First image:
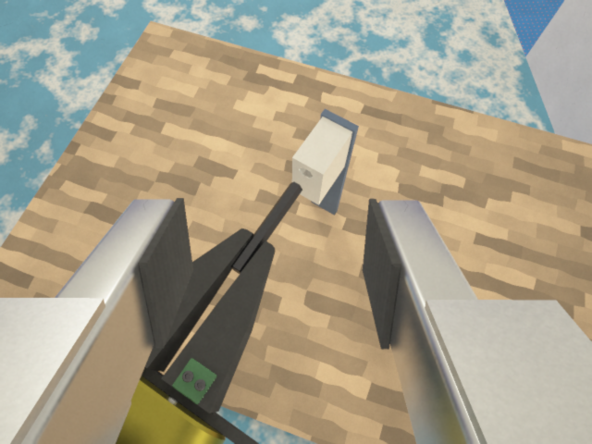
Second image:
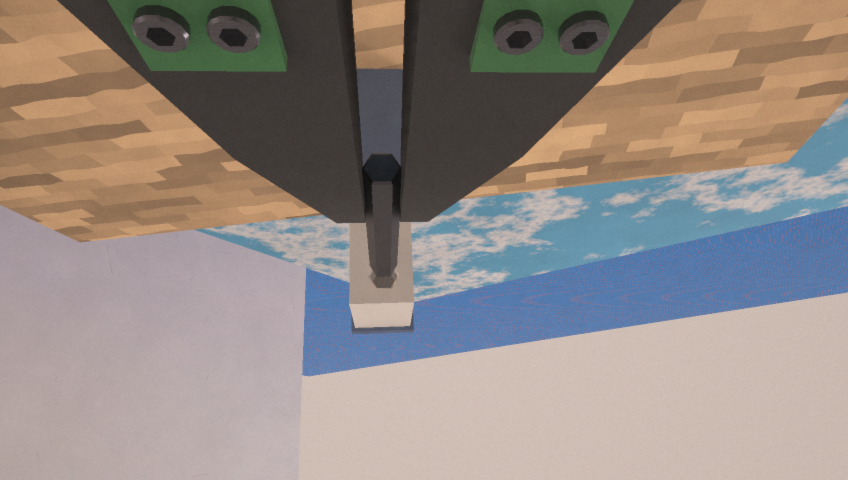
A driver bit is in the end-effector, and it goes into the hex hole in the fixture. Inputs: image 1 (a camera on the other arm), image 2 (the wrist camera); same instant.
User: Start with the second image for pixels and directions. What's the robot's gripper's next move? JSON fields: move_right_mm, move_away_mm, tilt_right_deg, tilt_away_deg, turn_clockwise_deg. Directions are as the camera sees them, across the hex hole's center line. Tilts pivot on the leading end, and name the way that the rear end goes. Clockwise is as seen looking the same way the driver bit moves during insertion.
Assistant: {"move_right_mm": 0.0, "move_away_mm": 0.0, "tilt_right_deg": 0, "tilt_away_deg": 0, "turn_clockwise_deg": 0}
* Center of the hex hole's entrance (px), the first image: [305, 173]
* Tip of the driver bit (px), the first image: [297, 185]
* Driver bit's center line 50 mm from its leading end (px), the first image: [255, 243]
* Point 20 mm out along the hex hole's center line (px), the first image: [290, 195]
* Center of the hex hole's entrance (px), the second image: [383, 275]
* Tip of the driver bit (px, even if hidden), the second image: [383, 265]
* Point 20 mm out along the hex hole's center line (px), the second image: [383, 258]
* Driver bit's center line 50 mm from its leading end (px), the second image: [382, 206]
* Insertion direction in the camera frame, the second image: [-0.06, 0.37, 0.93]
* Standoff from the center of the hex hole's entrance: 11.6 mm
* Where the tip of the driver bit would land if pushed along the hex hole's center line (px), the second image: [383, 275]
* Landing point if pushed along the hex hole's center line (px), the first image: [305, 173]
